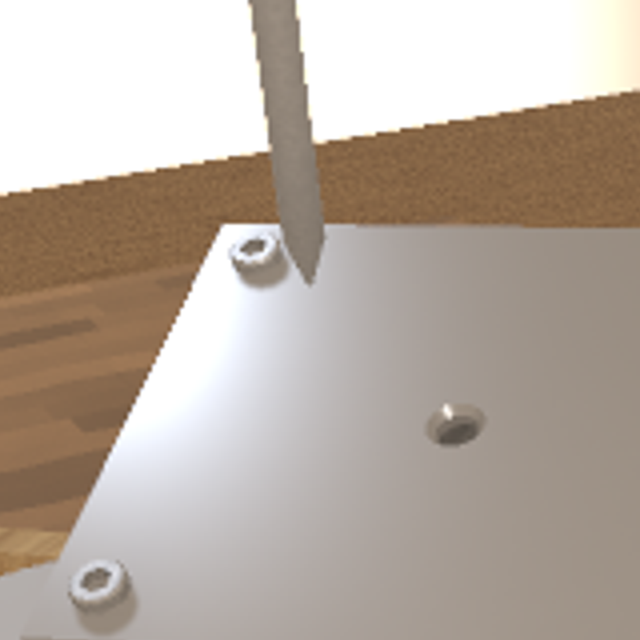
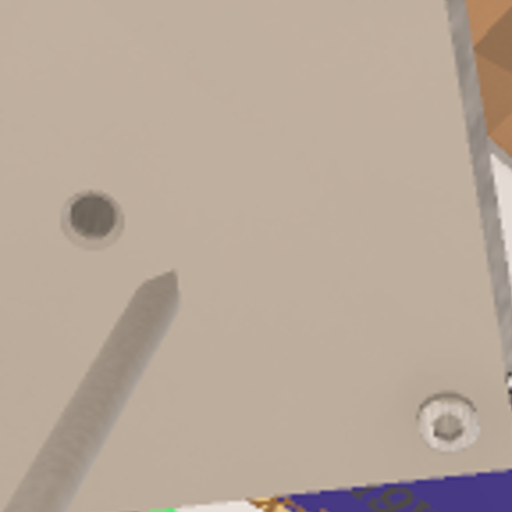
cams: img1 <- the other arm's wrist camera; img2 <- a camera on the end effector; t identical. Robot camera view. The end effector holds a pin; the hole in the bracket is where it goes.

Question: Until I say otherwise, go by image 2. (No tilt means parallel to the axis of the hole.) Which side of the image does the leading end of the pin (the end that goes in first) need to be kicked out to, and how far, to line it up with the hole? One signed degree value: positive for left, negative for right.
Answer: 10°
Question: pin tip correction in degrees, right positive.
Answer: -10
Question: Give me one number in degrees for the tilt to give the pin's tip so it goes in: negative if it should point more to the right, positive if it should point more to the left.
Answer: +10°
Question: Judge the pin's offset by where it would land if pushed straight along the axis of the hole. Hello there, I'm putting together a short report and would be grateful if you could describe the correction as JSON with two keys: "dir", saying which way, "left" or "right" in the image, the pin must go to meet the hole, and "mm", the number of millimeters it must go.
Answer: {"dir": "left", "mm": 7.2}
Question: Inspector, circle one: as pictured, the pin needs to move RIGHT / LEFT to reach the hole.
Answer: Left
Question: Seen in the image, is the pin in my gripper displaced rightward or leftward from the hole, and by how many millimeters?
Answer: Rightward, 7.2 mm
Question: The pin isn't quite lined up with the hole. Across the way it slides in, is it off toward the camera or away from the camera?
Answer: toward
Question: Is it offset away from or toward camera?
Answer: Toward
